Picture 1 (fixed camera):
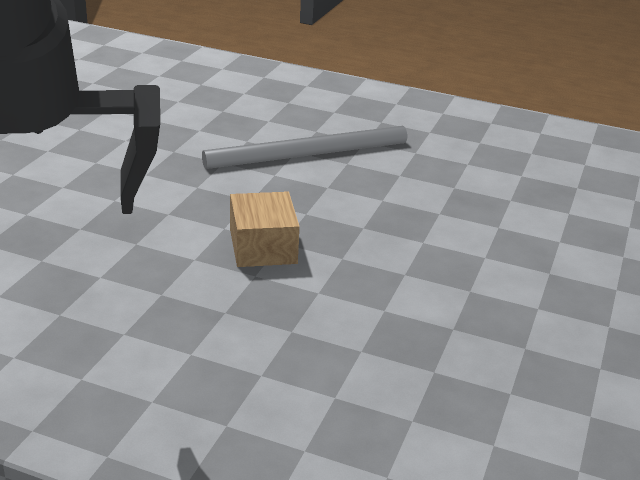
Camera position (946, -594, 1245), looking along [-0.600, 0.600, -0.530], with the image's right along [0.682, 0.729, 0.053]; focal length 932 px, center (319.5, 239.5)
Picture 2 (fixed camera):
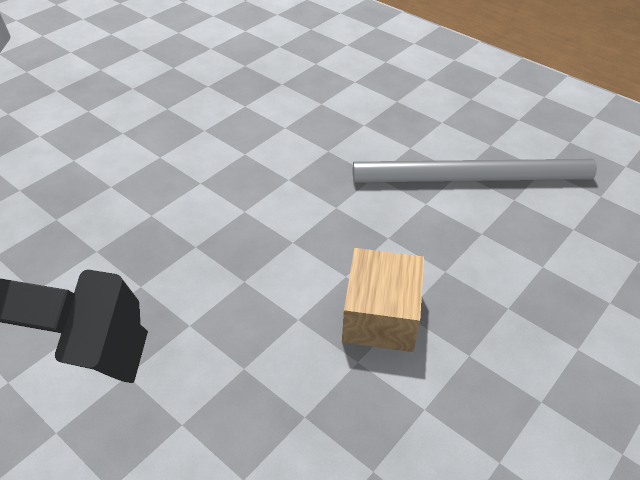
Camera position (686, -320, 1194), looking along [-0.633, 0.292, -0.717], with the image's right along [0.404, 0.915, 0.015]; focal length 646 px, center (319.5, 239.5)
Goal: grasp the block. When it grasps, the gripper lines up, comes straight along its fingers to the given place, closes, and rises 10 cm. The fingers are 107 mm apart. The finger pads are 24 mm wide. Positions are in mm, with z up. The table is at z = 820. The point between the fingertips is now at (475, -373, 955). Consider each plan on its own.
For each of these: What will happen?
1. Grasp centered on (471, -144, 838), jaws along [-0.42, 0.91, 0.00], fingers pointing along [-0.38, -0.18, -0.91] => It slips out as the fingers close.
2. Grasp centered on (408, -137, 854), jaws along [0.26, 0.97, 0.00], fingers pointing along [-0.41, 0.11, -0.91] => It slips out as the fingers close.
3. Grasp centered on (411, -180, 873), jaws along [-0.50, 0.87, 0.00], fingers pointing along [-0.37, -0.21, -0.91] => The fingers miss it, and close on air.
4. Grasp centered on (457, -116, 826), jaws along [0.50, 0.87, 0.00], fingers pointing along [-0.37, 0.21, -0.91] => A finger hits the block on the way in.
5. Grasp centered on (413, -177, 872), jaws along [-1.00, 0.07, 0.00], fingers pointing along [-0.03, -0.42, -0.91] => The fingers miss it, and close on air.
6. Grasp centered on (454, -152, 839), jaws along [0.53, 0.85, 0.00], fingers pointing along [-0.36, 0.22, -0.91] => It's held firmly, and lifts cleanly.
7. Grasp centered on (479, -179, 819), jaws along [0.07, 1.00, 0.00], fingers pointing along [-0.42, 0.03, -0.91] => A finger hits the table on the way in.
